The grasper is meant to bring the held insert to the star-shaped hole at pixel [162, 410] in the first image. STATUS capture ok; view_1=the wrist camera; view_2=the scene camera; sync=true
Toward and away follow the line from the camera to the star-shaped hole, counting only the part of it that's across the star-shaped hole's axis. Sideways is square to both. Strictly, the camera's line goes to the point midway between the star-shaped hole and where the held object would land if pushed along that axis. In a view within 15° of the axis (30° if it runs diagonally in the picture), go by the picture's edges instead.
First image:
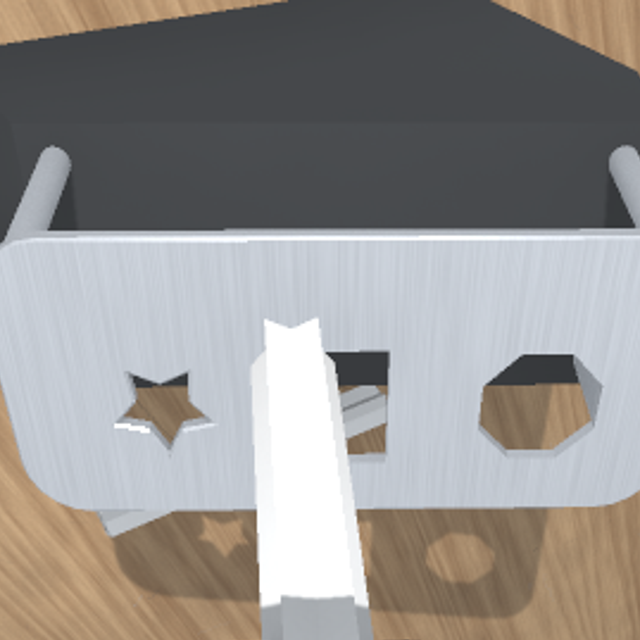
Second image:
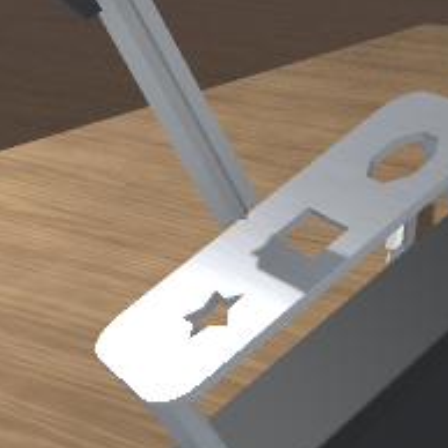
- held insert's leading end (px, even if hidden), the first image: [292, 350]
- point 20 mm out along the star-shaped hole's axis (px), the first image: [150, 487]
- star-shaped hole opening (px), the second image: [211, 313]
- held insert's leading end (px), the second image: [236, 213]
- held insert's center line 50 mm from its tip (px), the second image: [140, 39]
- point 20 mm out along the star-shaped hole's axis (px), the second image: [168, 249]
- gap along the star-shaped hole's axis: 8.4 mm
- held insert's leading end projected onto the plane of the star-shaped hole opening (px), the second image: [253, 238]
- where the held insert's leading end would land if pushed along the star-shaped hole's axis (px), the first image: [292, 320]

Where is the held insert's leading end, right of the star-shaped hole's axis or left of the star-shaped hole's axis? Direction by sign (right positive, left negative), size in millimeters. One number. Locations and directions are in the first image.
+18.2

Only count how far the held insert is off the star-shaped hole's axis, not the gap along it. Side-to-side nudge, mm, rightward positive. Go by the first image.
-18.2 mm

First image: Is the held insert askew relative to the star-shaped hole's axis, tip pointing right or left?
left

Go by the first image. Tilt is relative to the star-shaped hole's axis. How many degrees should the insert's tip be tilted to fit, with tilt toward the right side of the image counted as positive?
3°

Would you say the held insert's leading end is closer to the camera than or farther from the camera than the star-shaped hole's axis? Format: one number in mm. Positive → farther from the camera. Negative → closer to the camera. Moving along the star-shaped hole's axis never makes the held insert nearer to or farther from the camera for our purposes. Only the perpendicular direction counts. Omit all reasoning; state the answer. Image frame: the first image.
-18.4

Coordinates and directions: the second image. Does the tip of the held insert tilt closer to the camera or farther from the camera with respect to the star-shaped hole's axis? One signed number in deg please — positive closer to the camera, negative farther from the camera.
+1

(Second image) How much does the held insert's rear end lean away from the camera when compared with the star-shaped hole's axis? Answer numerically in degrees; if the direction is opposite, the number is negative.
+1
